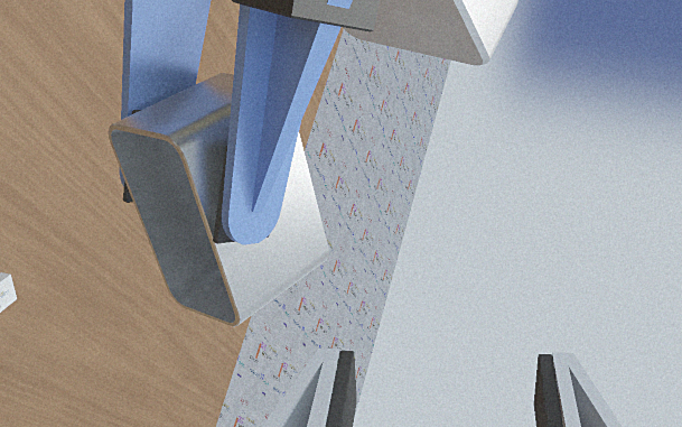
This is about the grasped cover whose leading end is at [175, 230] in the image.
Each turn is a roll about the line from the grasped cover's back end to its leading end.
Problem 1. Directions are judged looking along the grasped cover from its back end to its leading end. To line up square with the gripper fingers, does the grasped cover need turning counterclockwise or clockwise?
counterclockwise
